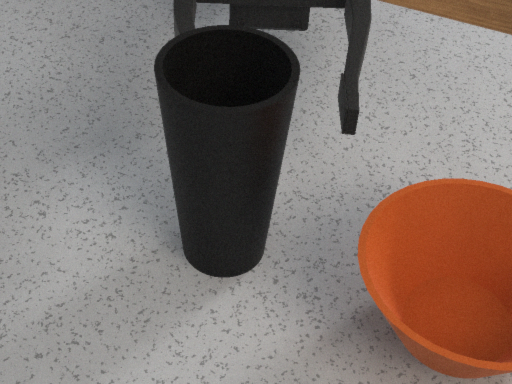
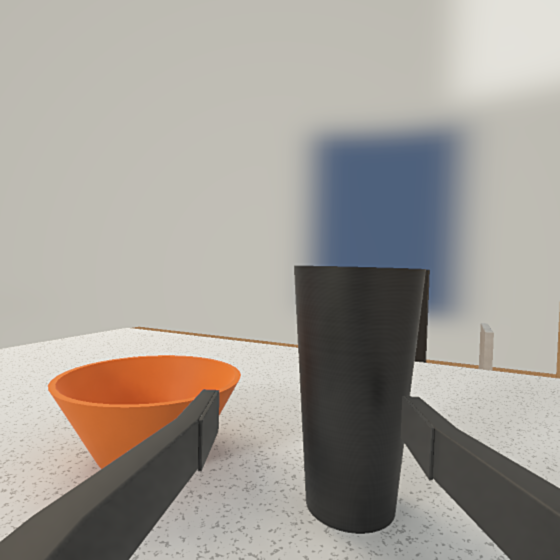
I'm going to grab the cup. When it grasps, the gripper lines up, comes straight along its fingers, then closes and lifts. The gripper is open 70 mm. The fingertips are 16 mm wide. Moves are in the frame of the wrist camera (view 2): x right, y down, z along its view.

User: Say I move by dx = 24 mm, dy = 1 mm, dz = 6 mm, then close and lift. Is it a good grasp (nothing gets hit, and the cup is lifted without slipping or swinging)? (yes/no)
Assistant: no
